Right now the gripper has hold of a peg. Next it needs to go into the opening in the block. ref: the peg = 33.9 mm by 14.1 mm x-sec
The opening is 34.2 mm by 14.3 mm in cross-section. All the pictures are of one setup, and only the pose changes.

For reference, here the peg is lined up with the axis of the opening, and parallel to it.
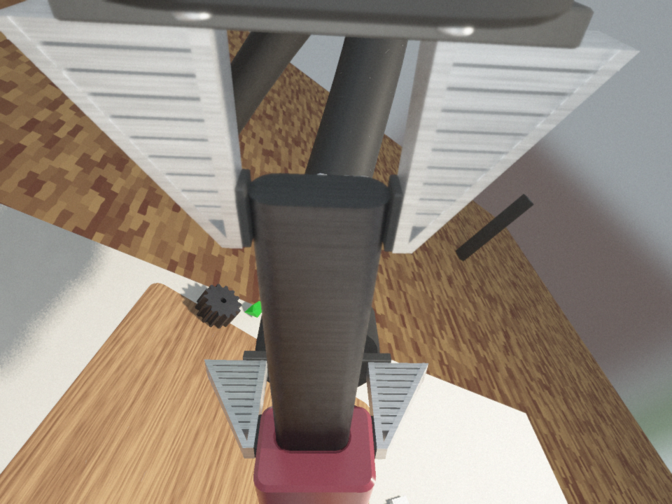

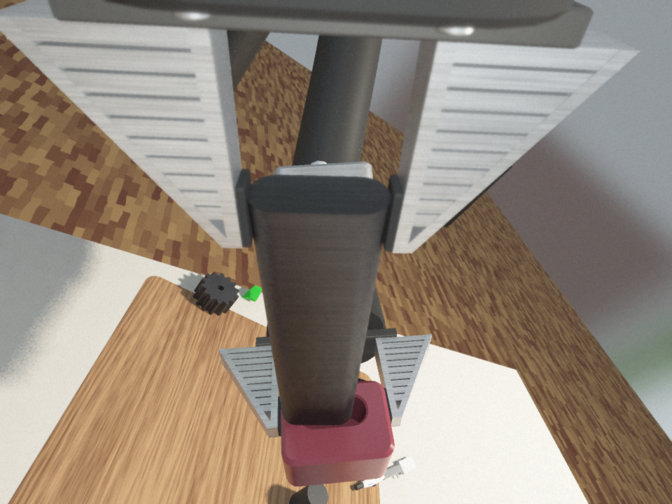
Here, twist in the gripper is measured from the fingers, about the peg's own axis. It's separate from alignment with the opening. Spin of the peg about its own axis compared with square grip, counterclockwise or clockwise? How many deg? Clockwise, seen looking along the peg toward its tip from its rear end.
0 degrees
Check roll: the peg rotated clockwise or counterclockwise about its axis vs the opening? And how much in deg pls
Clockwise, 5 degrees
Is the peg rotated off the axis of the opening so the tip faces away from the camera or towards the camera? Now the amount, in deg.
Away, 2 degrees
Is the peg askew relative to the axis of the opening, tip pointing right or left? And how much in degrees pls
Left, 1 degree
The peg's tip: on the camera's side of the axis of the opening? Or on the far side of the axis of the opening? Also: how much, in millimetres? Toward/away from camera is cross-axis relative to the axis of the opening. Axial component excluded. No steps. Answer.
Camera's side, 1 mm

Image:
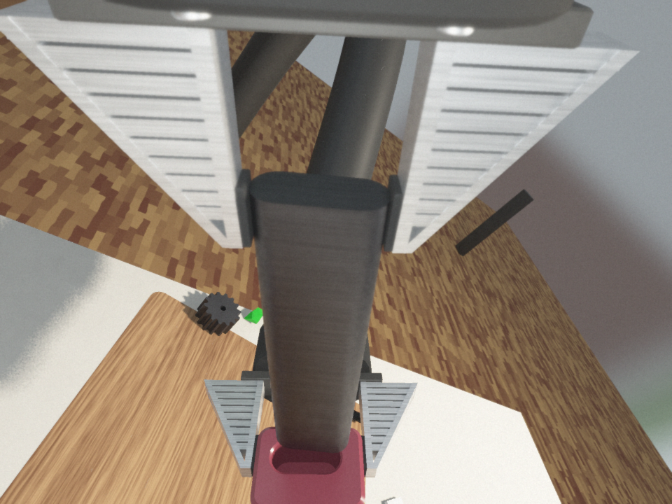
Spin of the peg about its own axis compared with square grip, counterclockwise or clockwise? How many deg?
Clockwise, 5 degrees
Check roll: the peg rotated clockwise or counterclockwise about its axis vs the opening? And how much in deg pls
Clockwise, 5 degrees
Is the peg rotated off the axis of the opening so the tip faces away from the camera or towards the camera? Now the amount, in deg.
Towards, 1 degree
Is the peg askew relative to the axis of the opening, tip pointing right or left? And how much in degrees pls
0 degrees
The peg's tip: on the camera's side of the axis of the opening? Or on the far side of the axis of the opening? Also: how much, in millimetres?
Far side, 2 mm

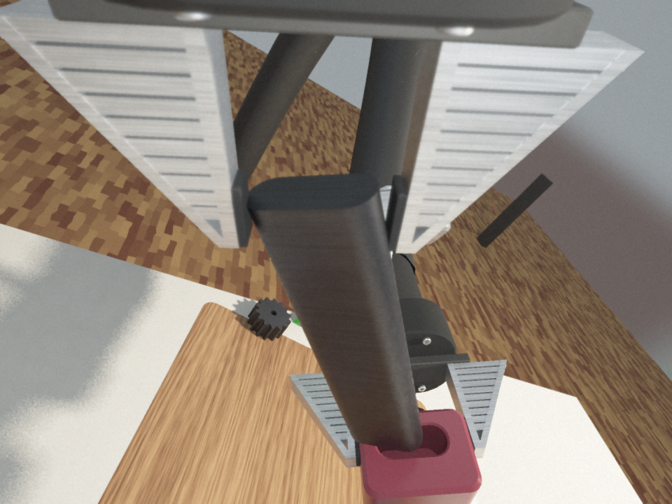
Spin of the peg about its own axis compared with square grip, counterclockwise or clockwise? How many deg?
Clockwise, 16 degrees
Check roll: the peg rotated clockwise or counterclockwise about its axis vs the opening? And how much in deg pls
Clockwise, 18 degrees
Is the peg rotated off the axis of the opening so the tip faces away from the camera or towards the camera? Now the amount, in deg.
Away, 2 degrees
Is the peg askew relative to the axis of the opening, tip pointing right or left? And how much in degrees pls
Right, 9 degrees
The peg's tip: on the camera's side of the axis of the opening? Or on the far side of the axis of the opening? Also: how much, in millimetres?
Camera's side, 4 mm
